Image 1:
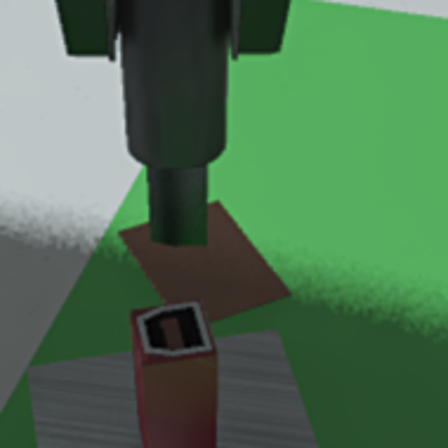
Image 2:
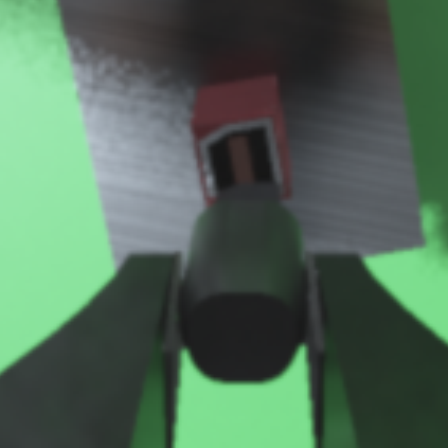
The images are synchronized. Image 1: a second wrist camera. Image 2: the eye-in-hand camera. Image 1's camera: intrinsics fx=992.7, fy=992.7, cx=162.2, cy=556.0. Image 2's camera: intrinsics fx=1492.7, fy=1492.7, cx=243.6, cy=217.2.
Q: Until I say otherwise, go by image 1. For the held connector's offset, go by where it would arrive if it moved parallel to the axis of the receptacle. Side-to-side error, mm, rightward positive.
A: 1 mm
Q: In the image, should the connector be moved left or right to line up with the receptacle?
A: Left
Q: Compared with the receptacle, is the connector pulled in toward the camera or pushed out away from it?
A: Pulled in
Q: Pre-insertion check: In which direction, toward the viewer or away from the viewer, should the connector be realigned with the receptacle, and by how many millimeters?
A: Away from the viewer, 2 mm
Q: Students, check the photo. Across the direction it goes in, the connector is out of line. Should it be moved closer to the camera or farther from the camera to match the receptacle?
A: Farther
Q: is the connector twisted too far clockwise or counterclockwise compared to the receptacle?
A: clockwise
